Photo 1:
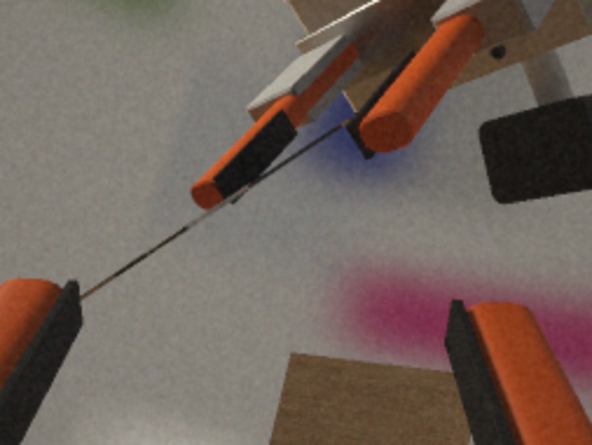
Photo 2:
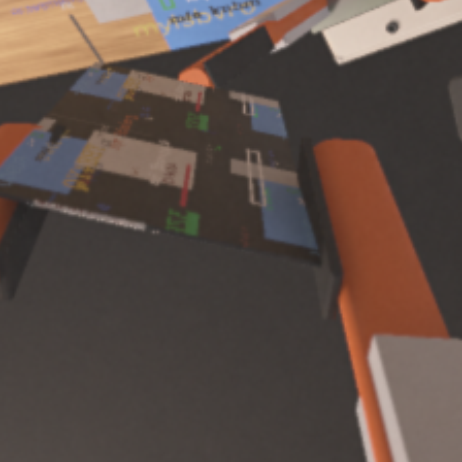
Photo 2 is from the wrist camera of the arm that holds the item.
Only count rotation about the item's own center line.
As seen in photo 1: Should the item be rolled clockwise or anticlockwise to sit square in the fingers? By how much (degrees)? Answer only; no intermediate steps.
10° clockwise
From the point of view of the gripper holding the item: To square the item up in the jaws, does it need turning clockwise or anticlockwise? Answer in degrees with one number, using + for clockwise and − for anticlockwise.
-10
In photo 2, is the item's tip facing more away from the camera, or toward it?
away
